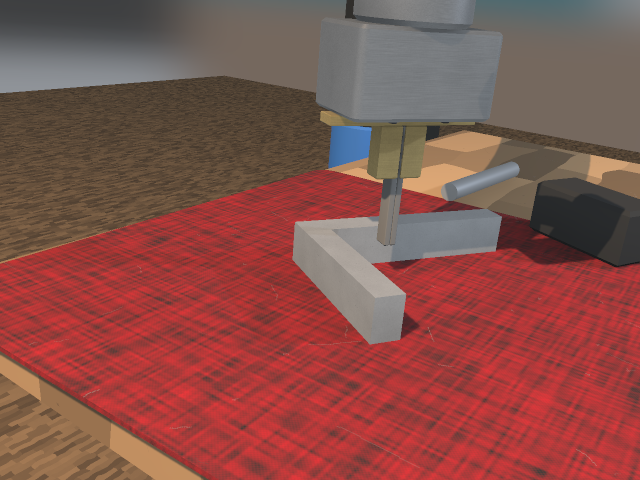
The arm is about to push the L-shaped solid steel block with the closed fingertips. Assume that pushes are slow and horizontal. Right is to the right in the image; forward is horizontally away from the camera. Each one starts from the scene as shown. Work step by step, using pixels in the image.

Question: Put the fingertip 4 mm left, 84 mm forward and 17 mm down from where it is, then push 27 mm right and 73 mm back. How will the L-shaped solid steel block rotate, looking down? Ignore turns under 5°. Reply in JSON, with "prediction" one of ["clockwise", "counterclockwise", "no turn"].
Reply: Center of mass: [382, 252]
Path: [368, 222] to [416, 262]
Looking along the push, its line passes 25 mm left of the center of mass.
Pushing on the left turns it clockwise.
Answer: {"prediction": "clockwise"}

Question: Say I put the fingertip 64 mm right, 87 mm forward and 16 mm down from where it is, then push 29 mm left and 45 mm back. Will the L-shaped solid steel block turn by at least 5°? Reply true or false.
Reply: Center of mass: [382, 252]
Path: [455, 227] to [427, 246]
Looking along the push, its line passes 10 mm left of the center of mass.
Pushing on the left turns it clockwise.
Answer: true
